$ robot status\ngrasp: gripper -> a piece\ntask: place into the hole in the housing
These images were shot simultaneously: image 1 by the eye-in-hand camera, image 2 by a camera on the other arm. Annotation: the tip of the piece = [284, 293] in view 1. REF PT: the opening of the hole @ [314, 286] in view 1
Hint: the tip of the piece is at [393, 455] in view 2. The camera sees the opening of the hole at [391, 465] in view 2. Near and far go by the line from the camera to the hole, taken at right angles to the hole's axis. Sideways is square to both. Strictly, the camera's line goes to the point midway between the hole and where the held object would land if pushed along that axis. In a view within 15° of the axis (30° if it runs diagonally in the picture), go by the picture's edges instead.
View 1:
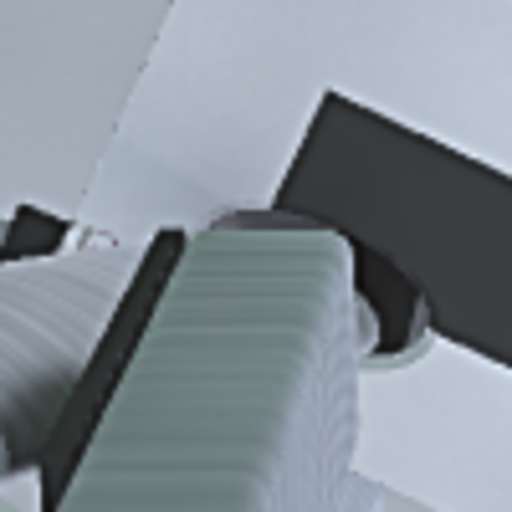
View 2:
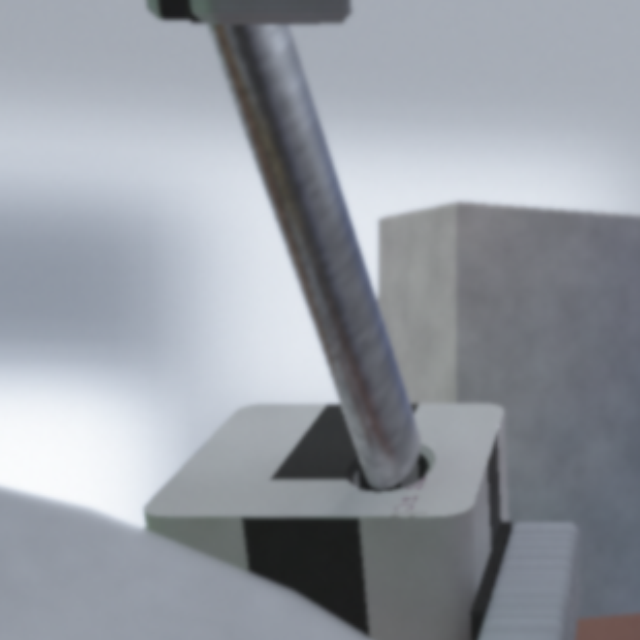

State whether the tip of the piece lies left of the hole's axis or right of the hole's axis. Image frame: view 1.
Left

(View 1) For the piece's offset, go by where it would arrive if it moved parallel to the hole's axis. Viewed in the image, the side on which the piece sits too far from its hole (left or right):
Left
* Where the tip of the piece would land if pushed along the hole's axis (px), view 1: [287, 284]

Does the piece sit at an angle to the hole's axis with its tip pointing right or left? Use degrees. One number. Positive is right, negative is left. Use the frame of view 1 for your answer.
+12

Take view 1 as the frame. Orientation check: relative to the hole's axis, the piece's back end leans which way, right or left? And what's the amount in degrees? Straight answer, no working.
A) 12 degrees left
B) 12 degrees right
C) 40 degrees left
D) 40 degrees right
A
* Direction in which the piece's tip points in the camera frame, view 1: [0.10, -0.08, 0.99]
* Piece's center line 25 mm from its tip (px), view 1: [168, 322]

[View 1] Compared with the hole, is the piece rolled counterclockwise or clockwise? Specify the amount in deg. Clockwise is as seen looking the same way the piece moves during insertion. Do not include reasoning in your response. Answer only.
Clockwise, 1 degree
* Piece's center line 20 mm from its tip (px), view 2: [334, 280]
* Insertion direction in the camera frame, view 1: [-0.02, -0.34, 0.94]

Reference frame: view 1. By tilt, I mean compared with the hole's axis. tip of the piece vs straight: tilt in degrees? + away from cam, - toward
+11°
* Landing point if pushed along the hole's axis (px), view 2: [394, 470]
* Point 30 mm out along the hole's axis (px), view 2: [368, 174]
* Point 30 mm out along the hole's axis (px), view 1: [250, 465]

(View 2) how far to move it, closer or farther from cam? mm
farther, 1.6 mm

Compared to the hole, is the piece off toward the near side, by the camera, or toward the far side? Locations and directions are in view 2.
Toward the near side, 1.6 mm.
